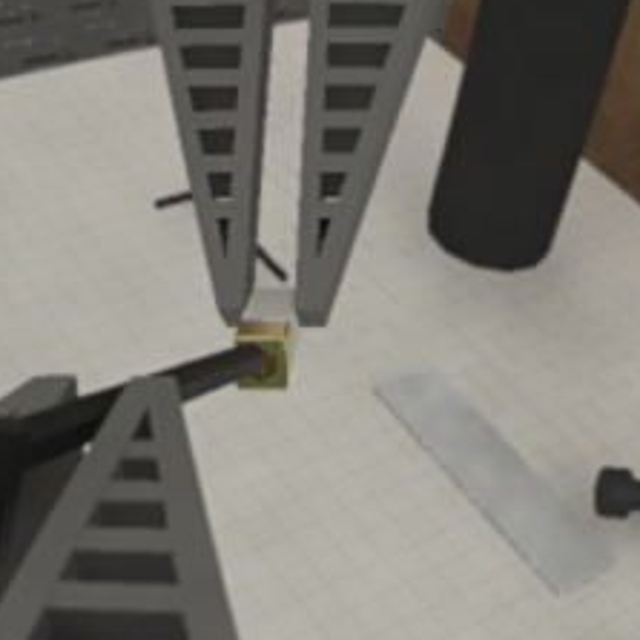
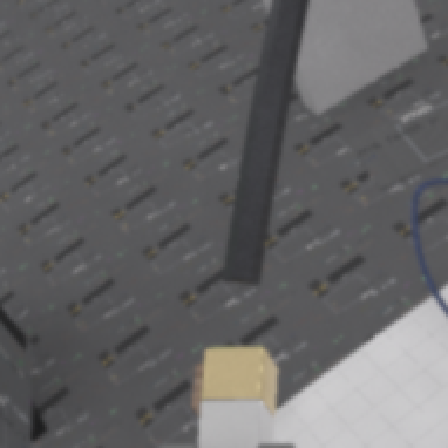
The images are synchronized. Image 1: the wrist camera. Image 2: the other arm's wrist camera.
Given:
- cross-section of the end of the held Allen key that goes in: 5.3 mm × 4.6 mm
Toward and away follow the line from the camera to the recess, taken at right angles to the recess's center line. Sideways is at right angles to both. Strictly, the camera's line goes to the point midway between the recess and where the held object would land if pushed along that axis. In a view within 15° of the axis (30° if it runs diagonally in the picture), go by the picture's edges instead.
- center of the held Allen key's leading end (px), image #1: (249, 358)
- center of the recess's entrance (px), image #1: (260, 364)
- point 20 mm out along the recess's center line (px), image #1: (242, 418)
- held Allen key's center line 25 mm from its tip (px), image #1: (196, 377)
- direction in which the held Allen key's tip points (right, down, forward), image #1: [0.12, -0.17, 0.98]
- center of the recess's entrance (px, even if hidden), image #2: (242, 357)
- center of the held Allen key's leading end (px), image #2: (240, 283)
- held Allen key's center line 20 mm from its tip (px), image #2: (263, 142)
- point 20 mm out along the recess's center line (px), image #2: (253, 228)
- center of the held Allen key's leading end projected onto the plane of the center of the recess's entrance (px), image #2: (235, 345)
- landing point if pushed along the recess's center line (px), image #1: (257, 336)
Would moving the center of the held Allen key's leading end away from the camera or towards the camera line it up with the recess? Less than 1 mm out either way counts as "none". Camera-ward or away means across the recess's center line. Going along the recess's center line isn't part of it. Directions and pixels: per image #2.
away
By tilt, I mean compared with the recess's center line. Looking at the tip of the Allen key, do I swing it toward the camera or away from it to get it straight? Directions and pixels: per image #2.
Toward
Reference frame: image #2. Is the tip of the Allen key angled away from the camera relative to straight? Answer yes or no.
yes
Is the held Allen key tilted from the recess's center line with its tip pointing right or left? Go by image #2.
left
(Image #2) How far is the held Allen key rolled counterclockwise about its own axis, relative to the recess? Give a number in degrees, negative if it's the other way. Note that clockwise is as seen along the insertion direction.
-14
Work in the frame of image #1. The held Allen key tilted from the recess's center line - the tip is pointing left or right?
right
